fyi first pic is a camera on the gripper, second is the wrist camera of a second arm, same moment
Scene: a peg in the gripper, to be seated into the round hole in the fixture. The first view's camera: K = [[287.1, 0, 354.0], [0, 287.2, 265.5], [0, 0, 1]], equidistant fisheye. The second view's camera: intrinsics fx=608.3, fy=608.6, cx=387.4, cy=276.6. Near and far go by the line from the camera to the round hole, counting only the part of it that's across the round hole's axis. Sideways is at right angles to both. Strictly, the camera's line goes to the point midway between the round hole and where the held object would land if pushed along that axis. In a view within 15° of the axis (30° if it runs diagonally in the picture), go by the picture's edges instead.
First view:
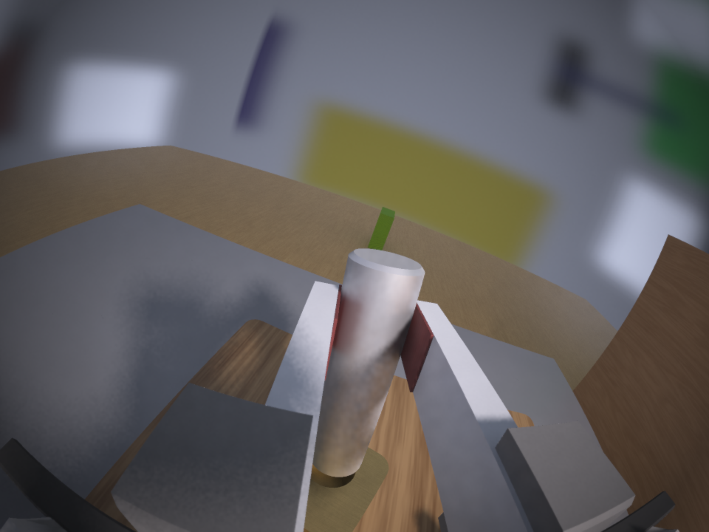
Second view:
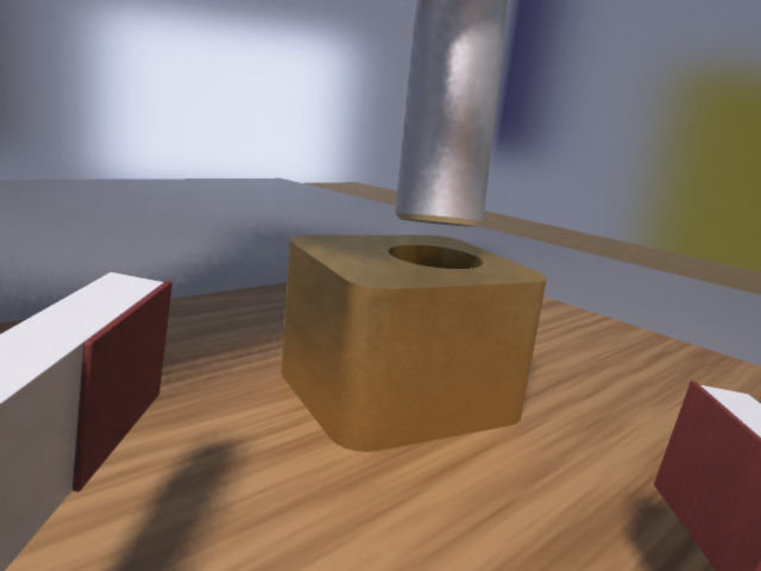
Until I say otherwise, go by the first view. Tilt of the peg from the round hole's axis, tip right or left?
Right

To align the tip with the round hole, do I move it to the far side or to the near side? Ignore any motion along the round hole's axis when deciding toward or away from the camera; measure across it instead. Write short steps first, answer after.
The first view: tip at (335, 457), round hole at (330, 463)
The second view: tip at (438, 222), round hole at (435, 256)
Let g be the gap along the axis, d the offset away from the first view's camera, and s the offset to the right in the first view
s ≈ 0.6 mm
In the first view it looks 4.4 mm out along the axis: 0.48 g + 0.88 d = 4.4
In the second view it looks 10.5 mm out along the axis: 0.98 g + 0.13 d - 0.17 s = 10.5
Solving: g = 10.9 mm, d = -1.0 mm
=> Far side

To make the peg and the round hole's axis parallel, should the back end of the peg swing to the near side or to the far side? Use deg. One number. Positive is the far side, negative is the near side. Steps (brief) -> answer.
Tip at (335, 457)
50 mm back along its center line: (354, 391)
If it were straight, that would be at (367, 407)
The difference has a component of 8.3 px to the far side
At about 1.69 px/mm, that's 8.3 / 1.69 = 4.9 mm
Its back end leans asin(4.9 / 50) = 6° that way, so its tip points to the near side
=> -6

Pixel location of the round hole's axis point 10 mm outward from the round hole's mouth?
(334, 456)

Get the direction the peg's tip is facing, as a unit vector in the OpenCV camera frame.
[-0.20, 0.95, 0.25]

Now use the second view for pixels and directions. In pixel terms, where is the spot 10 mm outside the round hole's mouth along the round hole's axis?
(439, 225)

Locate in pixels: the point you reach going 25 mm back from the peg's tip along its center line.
(446, 143)

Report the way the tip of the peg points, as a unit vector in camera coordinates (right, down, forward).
[-0.10, 0.99, 0.07]

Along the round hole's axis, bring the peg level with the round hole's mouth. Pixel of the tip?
(434, 256)

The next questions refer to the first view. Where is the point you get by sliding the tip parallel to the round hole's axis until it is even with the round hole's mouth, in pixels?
(330, 465)

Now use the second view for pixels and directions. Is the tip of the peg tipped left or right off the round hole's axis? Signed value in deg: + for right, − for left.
+2

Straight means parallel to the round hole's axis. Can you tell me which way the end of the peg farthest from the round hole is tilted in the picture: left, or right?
Left

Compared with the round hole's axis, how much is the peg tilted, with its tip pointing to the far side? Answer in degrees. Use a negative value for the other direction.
-11

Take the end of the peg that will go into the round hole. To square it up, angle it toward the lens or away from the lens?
Away from the lens
